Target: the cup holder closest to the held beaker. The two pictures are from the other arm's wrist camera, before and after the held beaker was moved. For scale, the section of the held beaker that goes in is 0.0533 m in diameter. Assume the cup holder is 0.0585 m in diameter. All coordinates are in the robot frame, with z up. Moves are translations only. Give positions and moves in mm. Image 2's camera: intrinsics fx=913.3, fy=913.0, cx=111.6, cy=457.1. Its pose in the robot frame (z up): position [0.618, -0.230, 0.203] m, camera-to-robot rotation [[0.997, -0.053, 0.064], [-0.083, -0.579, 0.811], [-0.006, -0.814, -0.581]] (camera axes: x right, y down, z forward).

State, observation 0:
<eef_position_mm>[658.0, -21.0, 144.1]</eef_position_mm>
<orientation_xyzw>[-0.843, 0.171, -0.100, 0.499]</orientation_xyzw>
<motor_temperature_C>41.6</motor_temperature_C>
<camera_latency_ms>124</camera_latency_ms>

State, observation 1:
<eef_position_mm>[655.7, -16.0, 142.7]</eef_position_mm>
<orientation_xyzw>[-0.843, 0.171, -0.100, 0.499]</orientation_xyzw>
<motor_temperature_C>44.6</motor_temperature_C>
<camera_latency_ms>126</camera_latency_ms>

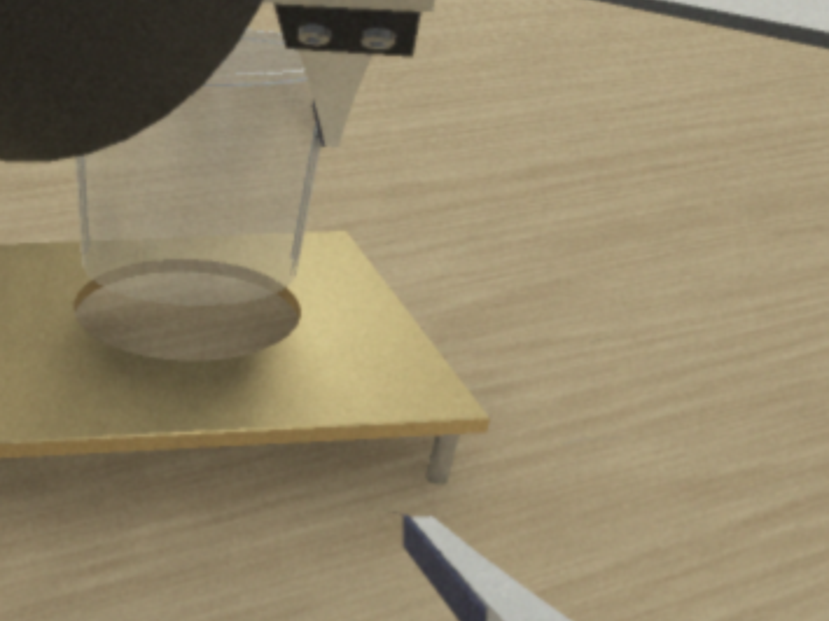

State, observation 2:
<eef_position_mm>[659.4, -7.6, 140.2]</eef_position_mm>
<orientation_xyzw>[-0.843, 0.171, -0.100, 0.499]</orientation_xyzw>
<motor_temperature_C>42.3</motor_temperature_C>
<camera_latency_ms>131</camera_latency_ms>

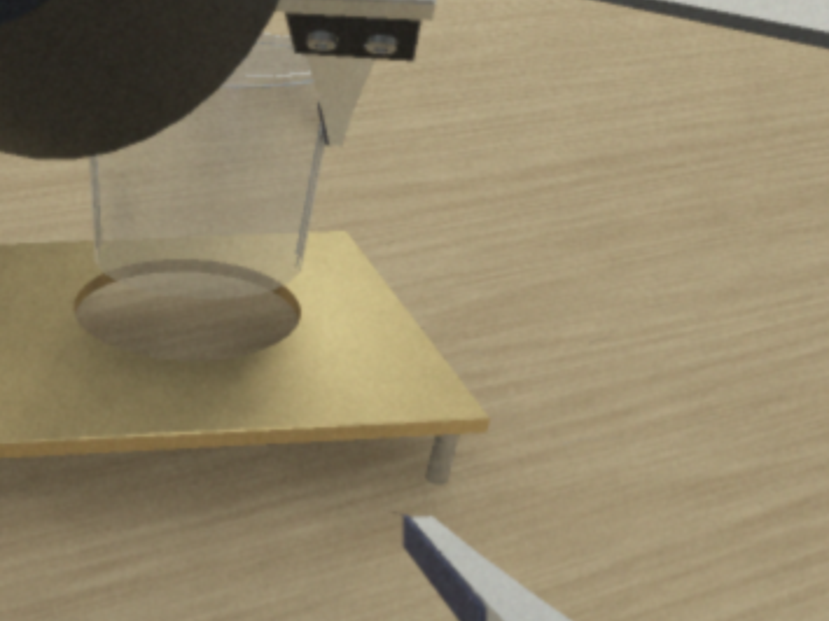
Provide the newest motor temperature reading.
42.3 C
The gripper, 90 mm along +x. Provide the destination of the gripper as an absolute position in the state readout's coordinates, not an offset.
[749.4, -7.6, 140.2]
